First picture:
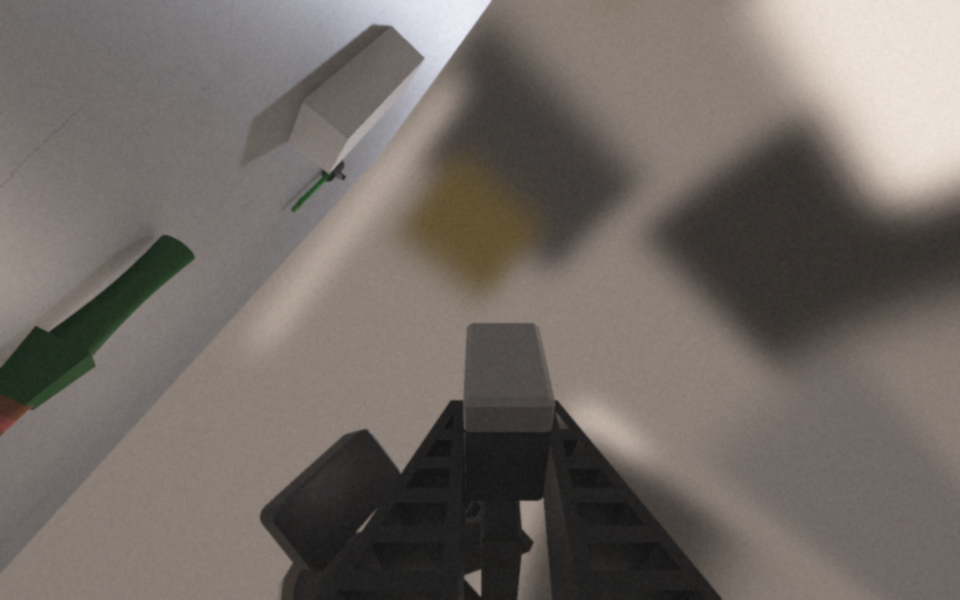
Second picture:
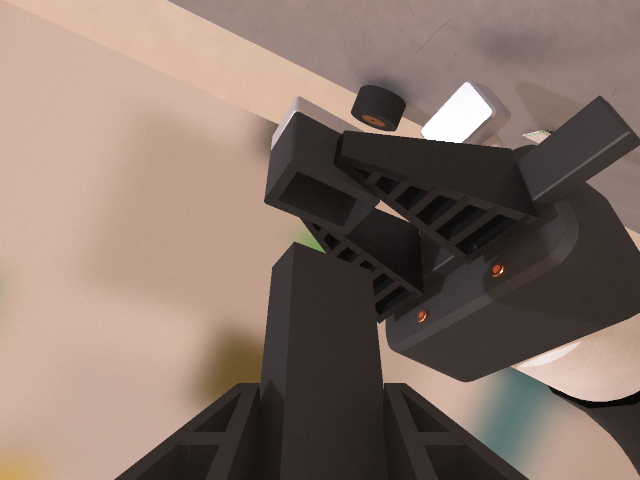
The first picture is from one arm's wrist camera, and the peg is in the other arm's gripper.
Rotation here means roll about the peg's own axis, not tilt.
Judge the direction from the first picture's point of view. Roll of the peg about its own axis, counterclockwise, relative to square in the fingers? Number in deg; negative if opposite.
31
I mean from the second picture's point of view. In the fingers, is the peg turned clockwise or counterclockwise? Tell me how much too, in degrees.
31 deg clockwise
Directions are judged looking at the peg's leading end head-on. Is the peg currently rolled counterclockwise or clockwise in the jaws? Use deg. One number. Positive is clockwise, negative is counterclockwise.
-31
